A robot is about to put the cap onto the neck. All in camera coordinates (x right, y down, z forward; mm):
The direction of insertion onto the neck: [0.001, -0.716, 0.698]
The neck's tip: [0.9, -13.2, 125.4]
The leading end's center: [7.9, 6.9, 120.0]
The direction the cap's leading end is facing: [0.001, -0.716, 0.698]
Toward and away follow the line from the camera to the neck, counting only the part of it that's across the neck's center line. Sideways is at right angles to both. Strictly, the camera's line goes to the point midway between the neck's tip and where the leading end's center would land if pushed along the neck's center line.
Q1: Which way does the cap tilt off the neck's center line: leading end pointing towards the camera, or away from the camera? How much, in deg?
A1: 0.0°

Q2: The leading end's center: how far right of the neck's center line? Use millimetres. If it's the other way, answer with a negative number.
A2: 6.5

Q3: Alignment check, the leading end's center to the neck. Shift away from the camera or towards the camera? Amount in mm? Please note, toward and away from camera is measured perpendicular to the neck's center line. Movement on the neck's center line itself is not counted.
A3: 10.5 mm towards
